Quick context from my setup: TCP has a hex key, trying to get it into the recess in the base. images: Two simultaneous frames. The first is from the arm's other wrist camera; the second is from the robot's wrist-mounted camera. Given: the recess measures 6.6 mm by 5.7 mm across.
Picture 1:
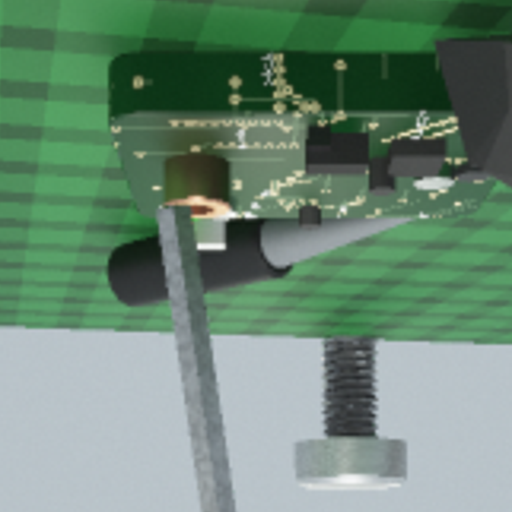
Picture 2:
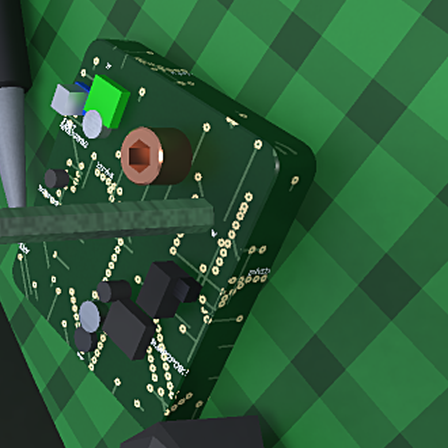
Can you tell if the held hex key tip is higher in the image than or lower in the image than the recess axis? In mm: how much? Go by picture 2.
Lower, 10.6 mm

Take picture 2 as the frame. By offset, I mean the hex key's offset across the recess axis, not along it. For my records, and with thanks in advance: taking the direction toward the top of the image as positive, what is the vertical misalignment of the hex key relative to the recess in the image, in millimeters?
-10.6 mm

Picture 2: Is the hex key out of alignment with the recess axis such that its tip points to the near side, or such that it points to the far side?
Near side

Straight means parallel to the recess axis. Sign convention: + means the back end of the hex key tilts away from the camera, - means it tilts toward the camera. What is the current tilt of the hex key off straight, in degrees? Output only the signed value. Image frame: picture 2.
+12.9

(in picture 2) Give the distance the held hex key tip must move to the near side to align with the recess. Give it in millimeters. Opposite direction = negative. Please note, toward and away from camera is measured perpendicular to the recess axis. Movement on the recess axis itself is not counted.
-22.4

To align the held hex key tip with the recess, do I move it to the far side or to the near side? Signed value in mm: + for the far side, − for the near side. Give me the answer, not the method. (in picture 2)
22.4

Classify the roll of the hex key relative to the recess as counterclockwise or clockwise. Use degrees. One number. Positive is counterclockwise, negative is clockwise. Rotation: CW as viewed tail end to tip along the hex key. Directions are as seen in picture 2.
0.0

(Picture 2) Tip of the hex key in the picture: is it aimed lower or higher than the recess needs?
higher

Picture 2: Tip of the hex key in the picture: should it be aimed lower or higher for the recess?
lower
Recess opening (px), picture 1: (197, 210)
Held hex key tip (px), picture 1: (173, 206)
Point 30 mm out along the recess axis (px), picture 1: (196, 388)
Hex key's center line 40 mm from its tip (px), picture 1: (213, 477)
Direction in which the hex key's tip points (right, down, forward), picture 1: [-0.14, -0.99, -0.04]
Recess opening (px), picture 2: (139, 156)
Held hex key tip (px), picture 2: (206, 215)
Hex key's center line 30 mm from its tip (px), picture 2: (37, 224)
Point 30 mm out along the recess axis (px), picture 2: (8, 155)
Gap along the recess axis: 6.6 mm
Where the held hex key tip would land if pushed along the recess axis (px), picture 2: (235, 214)
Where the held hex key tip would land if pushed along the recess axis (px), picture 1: (173, 162)
